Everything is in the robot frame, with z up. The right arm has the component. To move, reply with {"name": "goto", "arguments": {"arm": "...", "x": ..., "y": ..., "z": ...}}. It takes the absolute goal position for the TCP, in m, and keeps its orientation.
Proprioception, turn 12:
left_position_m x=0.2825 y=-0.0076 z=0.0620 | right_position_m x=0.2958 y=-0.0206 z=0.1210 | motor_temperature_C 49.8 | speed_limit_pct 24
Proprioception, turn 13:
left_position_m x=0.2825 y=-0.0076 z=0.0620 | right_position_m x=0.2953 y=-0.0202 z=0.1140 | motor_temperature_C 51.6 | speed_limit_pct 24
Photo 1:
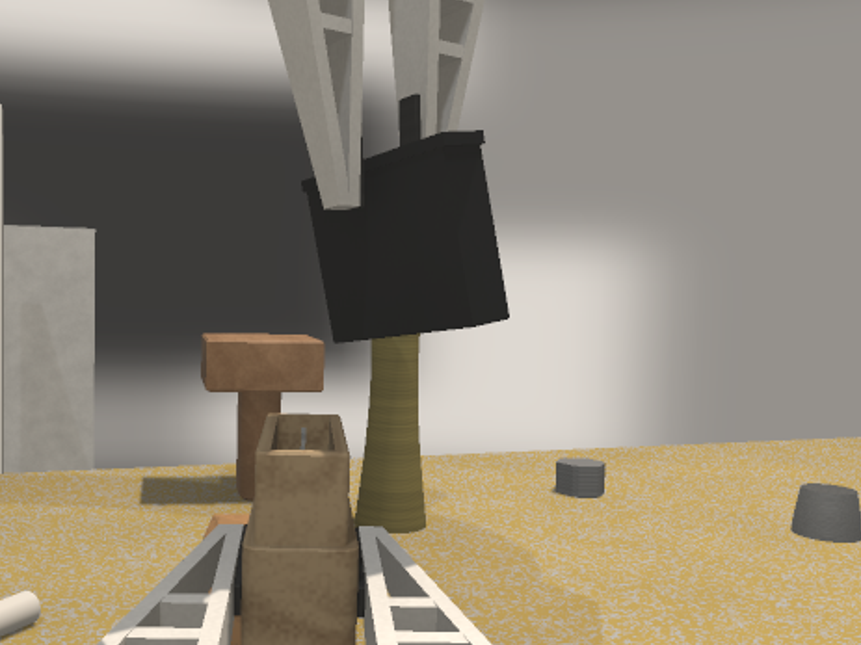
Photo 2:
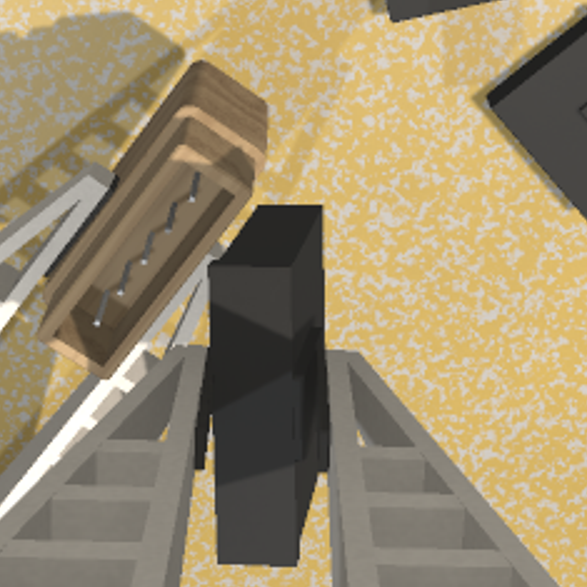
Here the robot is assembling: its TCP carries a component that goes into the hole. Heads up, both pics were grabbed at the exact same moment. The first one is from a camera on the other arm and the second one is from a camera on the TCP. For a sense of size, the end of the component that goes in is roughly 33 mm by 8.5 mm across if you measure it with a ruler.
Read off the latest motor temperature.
51.6 C
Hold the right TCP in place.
{"name": "goto", "arguments": {"arm": "right", "x": 0.2953, "y": -0.0202, "z": 0.1140}}
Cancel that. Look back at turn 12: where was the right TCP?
x=0.2958 y=-0.0206 z=0.1210
